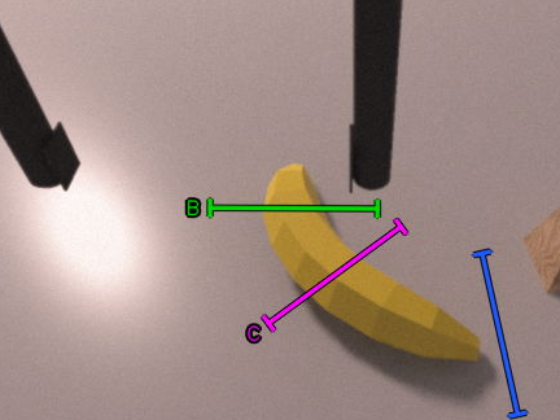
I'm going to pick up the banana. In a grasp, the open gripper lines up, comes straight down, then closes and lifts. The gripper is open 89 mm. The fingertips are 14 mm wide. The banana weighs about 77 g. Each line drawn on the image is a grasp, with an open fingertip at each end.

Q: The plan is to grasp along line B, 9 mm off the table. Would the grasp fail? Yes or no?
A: No
